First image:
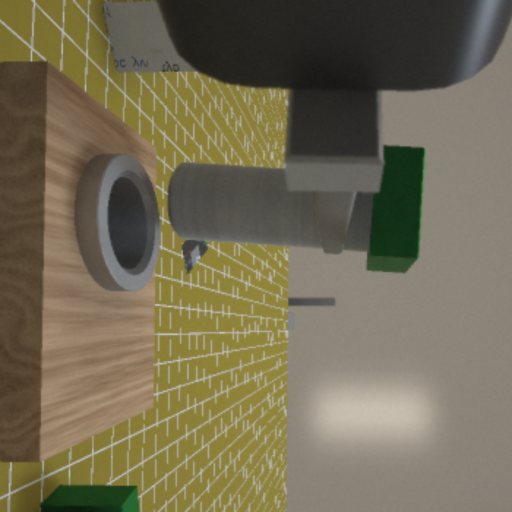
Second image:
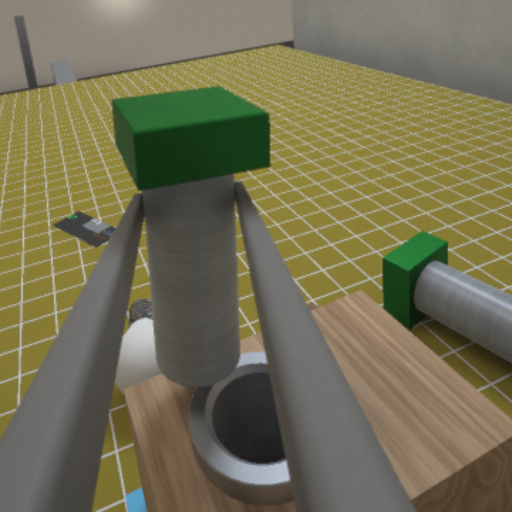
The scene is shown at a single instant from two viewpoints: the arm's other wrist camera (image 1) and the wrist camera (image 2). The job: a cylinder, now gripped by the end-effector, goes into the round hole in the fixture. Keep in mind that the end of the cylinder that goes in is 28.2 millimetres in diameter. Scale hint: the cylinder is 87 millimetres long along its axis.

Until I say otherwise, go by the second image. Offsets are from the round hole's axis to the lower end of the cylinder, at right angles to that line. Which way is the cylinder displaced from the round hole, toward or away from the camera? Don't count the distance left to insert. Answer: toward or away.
away

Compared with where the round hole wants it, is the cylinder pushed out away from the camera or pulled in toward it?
Pushed out

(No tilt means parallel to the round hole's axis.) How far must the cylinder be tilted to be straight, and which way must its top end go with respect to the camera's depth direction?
1.8 degrees, top end toward the camera

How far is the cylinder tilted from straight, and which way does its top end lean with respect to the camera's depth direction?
1.8 degrees, top end away from the camera

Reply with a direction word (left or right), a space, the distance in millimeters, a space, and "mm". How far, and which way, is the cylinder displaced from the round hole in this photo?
left 17.6 mm

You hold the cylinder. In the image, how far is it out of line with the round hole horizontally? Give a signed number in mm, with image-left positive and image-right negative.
+17.6 mm

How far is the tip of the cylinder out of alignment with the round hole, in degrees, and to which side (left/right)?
3.8 degrees, left

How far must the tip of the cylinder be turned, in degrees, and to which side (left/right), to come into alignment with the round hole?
3.8 degrees, right
